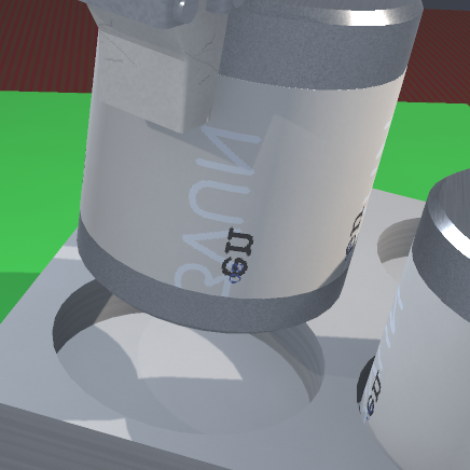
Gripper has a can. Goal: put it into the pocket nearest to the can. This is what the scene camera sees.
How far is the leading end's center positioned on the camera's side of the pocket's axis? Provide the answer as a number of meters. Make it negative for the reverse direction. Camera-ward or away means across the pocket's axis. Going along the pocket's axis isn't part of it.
-0.002
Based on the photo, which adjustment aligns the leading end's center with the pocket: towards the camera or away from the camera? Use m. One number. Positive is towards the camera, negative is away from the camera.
0.002
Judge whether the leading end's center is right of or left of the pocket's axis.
right
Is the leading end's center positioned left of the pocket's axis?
no
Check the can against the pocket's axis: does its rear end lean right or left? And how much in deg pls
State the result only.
0°
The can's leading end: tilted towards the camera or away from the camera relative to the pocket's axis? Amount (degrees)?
0°
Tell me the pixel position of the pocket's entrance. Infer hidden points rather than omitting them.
[191, 340]
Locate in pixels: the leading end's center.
[210, 258]
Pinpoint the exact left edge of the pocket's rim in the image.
[56, 314]
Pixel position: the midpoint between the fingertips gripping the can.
[250, 67]
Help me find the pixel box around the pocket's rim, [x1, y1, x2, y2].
[52, 266, 324, 434]
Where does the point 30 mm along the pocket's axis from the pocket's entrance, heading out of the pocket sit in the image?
[211, 233]
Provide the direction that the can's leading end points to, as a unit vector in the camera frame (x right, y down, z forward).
[-0.17, 0.85, 0.51]
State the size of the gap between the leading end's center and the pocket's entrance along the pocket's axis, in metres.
0.022
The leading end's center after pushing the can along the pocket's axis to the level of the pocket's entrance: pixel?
[195, 336]
